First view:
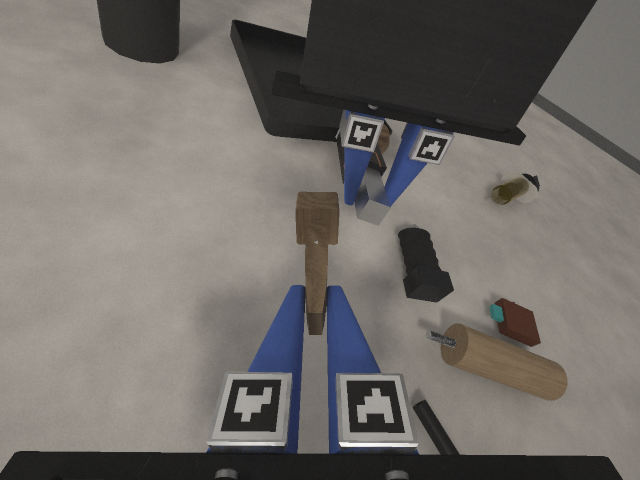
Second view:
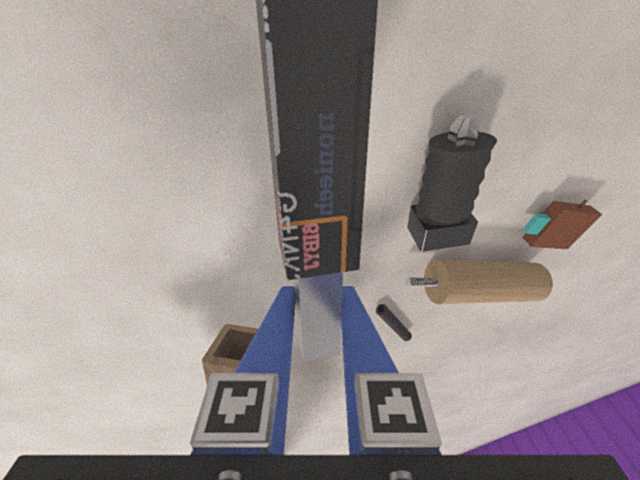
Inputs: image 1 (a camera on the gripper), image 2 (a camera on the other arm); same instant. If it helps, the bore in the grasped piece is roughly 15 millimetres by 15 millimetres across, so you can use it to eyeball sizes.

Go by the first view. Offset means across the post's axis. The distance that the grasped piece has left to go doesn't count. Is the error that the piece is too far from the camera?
No
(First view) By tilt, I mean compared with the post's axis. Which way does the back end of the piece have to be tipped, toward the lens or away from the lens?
Away from the lens
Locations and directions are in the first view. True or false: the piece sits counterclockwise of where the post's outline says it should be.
True.
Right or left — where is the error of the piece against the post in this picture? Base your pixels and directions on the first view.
Left
